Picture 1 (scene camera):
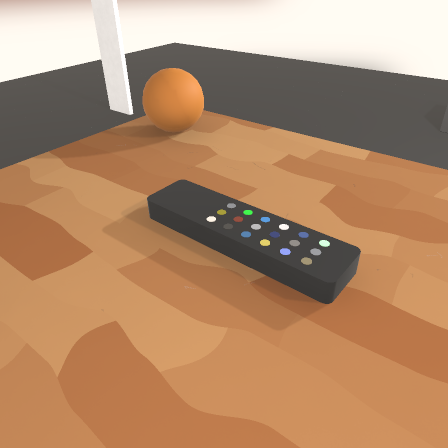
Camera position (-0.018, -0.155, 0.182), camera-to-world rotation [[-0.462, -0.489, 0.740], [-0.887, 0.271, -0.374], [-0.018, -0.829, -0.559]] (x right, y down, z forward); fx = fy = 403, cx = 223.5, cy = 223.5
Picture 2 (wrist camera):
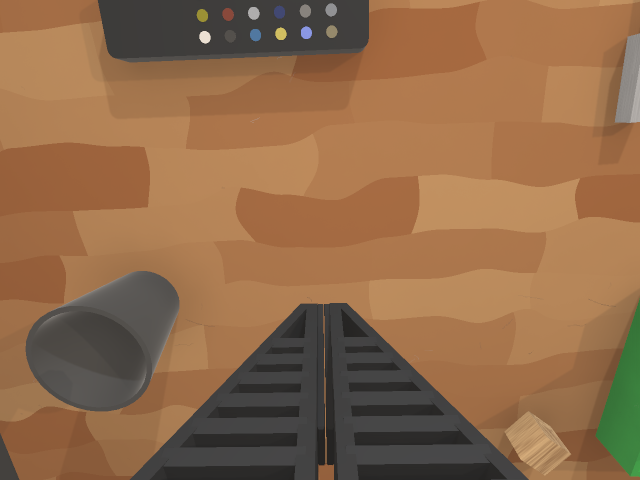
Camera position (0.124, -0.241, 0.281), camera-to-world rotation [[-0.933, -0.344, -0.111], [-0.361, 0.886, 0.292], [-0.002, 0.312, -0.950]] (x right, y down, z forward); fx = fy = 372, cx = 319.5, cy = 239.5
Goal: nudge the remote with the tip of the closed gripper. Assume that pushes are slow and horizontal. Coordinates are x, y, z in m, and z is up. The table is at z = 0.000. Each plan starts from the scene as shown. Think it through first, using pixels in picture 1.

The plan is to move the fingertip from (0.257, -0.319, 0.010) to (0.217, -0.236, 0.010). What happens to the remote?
Center of mass: (242, 231)
Path: (247, 184) to (179, 231)
Looking along the push, its line passes 0.037 m right of the center of mass.
Pushing on the right turns it counterclockwise.
Answer: It slides, and turns counterclockwise by about 35° (seen from above).

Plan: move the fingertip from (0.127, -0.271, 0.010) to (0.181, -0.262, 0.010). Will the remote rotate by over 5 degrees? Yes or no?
Center of mass: (242, 231)
Path: (287, 290) to (232, 248)
Looking along the push, its line passes 0.019 m left of the center of mass.
The fingertip meets that side 76° from head-on, so it slides along it, and the force ends up near the center of mass.
Answer: No

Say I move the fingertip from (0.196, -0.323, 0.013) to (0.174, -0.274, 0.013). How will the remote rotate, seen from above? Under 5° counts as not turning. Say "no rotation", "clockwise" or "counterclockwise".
Center of mass: (242, 231)
Path: (292, 211) to (251, 244)
Looking along the push, its line passes 0.018 m left of the center of mass.
Pushing on the left turns it clockwise.
Answer: clockwise

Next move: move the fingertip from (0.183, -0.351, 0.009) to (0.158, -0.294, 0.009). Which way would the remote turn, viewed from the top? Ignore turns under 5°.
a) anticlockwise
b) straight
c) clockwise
Center of mass: (242, 231)
Path: (330, 214) to (288, 253)
Looking along the push, its line passes 0.041 m left of the center of mass.
Pushing on the left turns it clockwise.
Answer: c

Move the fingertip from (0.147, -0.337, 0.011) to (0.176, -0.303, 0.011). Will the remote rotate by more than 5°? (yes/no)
Center of mass: (242, 231)
Path: (348, 240) to (285, 233)
The line of the push goes through the center of mass.
The fingertip meets that side 63° from head-on, so it slides along it, and the force ends up left of the center of mass.
That turns it clockwise.
Answer: yes

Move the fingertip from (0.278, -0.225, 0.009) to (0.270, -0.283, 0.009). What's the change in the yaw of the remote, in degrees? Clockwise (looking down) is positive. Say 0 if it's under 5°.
Center of mass: (242, 231)
Path: (138, 199) to (205, 187)
Looking along the push, its line passes 0.073 m left of the center of mass.
Pushing on the left turns it clockwise.
Answer: 21

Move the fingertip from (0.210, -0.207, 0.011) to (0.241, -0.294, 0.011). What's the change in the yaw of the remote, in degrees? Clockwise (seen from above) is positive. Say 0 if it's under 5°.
Center of mass: (242, 231)
Path: (144, 247) to (232, 197)
Looking along the push, its line passes 0.037 m left of the center of mass.
Pushing on the left turns it clockwise.
Answer: 36

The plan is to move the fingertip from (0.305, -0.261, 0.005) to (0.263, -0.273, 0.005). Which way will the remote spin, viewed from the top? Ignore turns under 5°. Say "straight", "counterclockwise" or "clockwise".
Center of mass: (242, 231)
Path: (168, 181) to (198, 198)
Looking along the push, its line passes 0.012 m left of the center of mass.
The fingertip meets that side 38° from head-on, so it slides along it, and the force ends up near the center of mass.
Answer: straight
